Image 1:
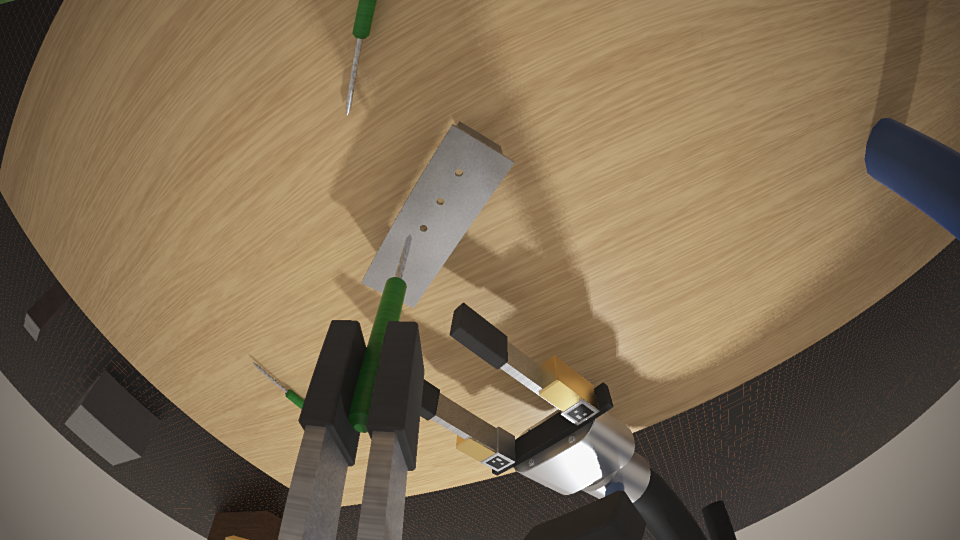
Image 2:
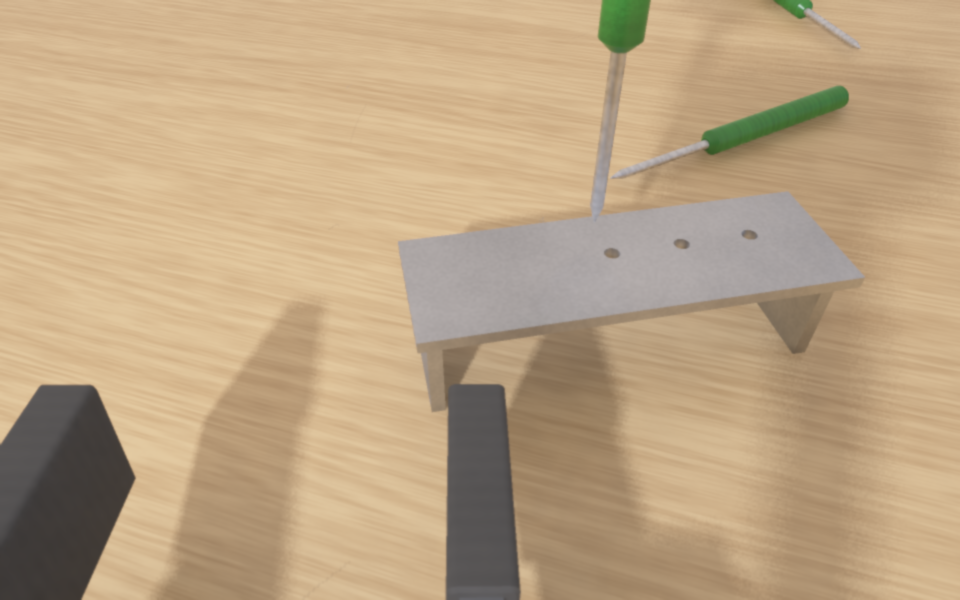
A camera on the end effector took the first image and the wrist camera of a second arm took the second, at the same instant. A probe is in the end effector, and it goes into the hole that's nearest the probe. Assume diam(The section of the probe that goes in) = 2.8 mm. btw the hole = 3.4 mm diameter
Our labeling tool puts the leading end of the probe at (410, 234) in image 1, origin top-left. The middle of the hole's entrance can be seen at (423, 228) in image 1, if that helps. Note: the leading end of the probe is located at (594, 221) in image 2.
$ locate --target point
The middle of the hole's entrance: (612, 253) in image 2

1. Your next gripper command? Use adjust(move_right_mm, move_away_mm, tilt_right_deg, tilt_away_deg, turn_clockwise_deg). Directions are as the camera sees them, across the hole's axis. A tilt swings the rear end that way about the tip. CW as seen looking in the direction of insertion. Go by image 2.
adjust(4.5, -2.7, 0, 0, 0)

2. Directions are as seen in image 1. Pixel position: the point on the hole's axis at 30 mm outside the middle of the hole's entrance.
(415, 264)

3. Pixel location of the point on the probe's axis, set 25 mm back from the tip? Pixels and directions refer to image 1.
(401, 265)

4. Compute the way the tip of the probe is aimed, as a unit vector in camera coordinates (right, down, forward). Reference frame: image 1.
[-0.02, -0.56, 0.83]

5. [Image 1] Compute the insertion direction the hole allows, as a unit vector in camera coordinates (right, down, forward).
[-0.02, -0.56, 0.83]

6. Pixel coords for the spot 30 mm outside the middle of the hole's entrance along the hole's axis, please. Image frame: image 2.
(634, 123)

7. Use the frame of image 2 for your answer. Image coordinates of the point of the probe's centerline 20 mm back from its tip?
(606, 135)

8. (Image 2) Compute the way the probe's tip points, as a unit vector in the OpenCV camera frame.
[0.01, 0.72, 0.70]

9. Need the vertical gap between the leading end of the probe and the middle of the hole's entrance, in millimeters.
5.4

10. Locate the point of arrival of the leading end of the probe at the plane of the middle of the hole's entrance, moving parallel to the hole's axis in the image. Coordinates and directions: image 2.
(591, 242)

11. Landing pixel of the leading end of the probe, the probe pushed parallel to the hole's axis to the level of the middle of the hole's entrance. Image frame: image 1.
(411, 229)

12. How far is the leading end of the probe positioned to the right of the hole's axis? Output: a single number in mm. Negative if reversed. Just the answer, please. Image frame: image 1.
-5.0

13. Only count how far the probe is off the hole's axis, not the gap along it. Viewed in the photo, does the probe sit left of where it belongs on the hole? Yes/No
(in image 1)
Yes
